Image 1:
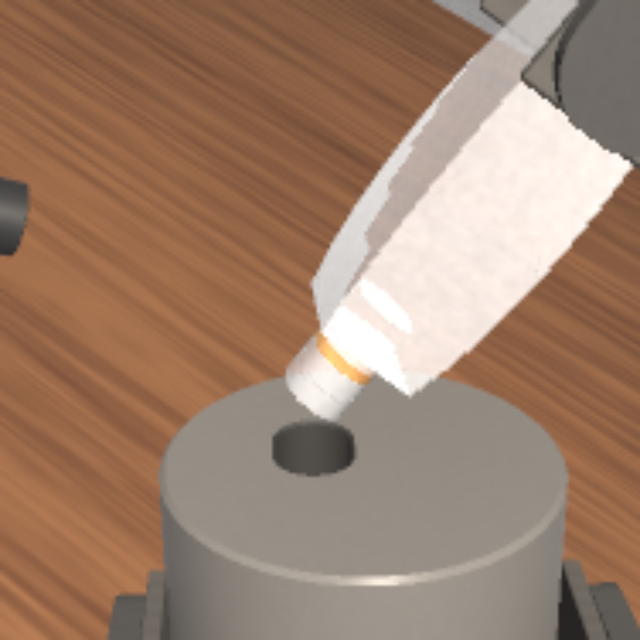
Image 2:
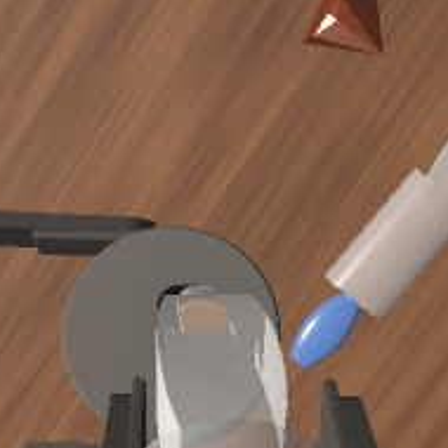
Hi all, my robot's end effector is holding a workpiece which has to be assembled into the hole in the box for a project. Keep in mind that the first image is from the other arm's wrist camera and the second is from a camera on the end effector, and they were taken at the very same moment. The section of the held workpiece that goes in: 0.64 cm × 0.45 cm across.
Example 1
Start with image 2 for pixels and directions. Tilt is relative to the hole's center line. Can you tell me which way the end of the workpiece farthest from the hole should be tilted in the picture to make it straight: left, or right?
Left
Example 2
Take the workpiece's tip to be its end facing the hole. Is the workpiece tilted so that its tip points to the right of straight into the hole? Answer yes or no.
no
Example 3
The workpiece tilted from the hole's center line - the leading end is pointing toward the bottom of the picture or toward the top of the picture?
Up
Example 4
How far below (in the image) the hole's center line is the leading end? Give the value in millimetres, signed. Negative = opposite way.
0
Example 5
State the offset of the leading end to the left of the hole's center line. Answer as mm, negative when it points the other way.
-2
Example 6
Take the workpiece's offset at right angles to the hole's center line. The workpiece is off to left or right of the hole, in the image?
Right
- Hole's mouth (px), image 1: (313, 447)
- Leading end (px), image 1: (310, 395)
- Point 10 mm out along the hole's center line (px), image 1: (312, 319)
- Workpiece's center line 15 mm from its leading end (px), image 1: (446, 233)
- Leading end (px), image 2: (202, 300)
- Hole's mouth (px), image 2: (187, 306)
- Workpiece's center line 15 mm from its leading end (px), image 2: (213, 363)
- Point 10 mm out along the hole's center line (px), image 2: (184, 290)
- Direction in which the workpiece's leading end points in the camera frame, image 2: [-0.06, -0.44, 0.90]
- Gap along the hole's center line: 3 mm
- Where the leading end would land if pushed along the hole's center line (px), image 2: (202, 305)
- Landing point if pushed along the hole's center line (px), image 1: (310, 432)
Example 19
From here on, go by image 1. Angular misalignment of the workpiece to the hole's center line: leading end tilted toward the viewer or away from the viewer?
Toward
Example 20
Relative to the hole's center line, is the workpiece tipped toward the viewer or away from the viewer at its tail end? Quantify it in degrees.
Away, 9°
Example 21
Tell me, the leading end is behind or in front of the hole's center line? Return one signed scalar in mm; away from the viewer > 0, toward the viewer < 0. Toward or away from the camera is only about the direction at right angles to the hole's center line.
2
